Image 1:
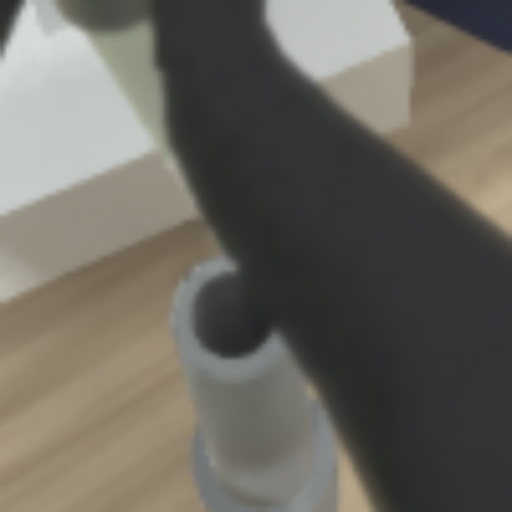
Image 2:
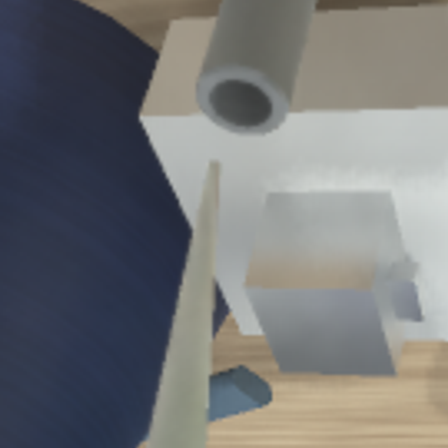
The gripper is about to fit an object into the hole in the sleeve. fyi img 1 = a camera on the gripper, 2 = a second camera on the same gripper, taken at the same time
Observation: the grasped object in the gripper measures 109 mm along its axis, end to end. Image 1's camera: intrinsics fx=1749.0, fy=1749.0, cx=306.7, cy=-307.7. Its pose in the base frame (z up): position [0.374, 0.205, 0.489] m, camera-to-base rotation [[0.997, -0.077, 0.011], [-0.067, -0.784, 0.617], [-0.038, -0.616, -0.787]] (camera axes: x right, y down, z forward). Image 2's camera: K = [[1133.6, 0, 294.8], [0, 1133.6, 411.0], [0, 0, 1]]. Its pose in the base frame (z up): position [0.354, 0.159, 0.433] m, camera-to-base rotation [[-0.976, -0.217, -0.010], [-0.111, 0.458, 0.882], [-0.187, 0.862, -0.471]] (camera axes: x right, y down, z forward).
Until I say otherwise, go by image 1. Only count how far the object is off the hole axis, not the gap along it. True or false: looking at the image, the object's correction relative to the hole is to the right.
False

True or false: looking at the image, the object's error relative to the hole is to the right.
True

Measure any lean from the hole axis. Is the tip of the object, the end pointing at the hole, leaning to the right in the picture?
Yes

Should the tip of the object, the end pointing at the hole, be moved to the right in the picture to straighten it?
No

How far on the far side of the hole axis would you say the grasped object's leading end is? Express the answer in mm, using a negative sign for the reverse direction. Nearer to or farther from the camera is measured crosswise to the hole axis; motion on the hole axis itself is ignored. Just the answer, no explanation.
0.9

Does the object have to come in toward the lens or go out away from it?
in

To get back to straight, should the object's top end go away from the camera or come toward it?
Toward

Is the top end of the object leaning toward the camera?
No
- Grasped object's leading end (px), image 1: x=239, y=264
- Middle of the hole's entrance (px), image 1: x=233, y=314
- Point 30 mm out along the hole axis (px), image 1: x=202, y=166
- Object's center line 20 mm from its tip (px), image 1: x=187, y=141
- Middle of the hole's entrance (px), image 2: x=240, y=103
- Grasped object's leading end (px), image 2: x=214, y=164
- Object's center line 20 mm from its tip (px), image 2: x=192, y=328
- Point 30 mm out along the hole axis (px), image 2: x=176, y=328
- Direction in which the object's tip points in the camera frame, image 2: [0.08, -0.92, 0.39]
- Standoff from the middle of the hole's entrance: 8.1 mm
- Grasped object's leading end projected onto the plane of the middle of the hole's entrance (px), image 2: x=230, y=108
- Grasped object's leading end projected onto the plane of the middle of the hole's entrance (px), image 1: x=246, y=299

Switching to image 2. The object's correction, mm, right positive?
1.0 mm

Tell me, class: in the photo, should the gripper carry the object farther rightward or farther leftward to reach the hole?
It should carry it farther rightward.

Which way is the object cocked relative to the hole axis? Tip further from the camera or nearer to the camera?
Nearer
